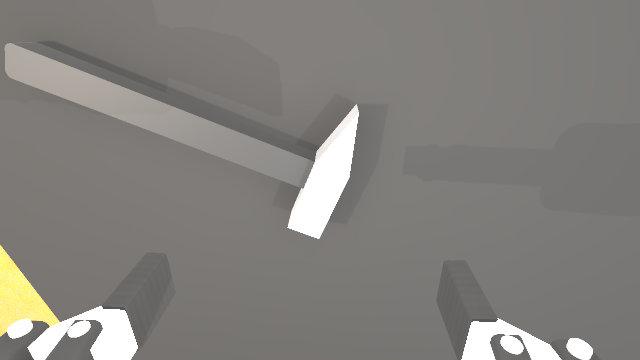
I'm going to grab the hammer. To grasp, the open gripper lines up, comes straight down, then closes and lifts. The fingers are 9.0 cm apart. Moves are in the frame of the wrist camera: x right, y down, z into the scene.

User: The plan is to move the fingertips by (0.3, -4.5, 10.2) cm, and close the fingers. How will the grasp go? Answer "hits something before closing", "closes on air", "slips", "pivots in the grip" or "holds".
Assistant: hits something before closing

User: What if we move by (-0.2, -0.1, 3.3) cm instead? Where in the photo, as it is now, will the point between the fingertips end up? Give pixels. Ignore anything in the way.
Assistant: (303, 251)

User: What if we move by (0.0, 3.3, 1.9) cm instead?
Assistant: (305, 347)

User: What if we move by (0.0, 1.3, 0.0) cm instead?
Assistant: (303, 316)
